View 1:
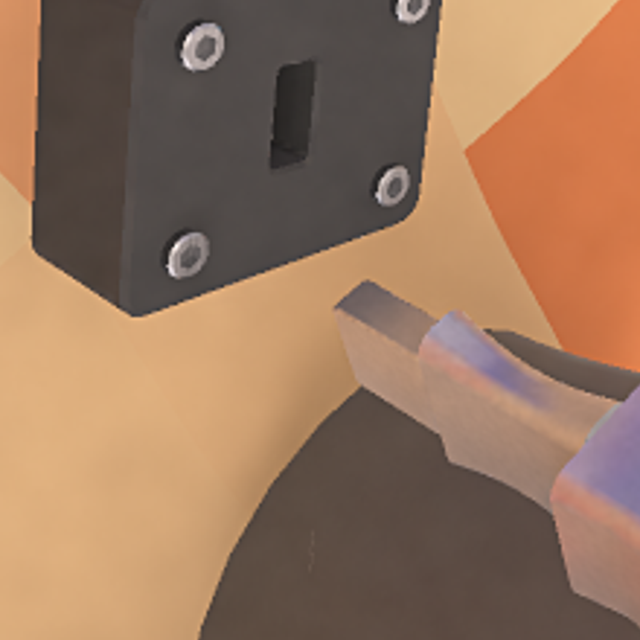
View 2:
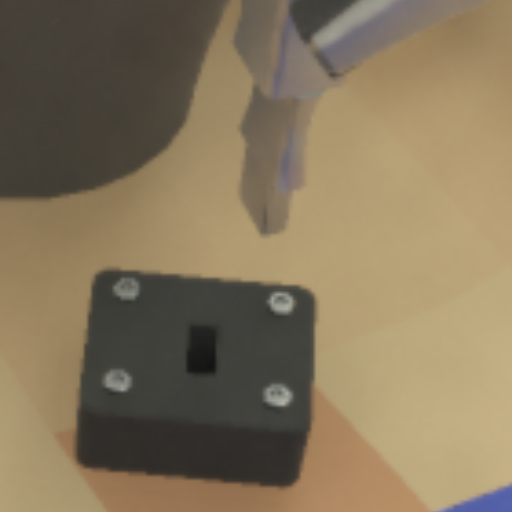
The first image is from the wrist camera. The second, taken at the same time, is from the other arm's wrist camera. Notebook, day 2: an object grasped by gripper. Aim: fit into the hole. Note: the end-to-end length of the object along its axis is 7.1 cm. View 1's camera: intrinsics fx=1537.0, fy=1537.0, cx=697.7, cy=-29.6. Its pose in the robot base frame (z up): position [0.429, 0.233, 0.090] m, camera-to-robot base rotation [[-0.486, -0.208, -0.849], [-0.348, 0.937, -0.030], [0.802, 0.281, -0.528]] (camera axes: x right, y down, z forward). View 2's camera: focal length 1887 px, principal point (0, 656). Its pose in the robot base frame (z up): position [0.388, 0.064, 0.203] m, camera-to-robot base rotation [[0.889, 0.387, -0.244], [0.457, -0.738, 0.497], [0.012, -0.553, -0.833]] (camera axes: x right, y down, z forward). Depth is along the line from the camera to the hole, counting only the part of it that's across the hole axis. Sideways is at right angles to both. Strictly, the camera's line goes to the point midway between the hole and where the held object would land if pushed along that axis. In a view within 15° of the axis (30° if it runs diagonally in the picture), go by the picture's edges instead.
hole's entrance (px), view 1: (296, 116)
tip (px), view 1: (361, 330)
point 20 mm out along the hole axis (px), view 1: (456, 196)
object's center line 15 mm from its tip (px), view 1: (493, 410)
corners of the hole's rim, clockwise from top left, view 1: (280, 68), (320, 59), (310, 161), (271, 172)
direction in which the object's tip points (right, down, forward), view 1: [-0.80, -0.29, 0.53]
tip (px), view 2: (261, 213)
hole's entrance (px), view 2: (202, 347)
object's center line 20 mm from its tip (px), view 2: (281, 104)
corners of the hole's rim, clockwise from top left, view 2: (189, 322), (219, 325), (215, 373), (185, 371)
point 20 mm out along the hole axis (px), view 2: (216, 250)
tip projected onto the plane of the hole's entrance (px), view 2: (247, 296)
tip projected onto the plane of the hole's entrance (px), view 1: (228, 252)
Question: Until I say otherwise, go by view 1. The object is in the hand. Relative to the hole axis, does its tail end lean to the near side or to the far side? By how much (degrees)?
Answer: 0 deg
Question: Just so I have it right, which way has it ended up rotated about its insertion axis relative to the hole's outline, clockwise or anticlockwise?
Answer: Anticlockwise
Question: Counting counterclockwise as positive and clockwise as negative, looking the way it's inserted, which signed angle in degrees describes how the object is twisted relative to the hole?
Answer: 24°
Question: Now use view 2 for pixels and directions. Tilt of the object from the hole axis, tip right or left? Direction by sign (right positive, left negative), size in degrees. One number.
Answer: 0
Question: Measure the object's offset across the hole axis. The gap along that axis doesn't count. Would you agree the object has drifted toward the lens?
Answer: No
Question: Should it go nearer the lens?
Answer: Yes
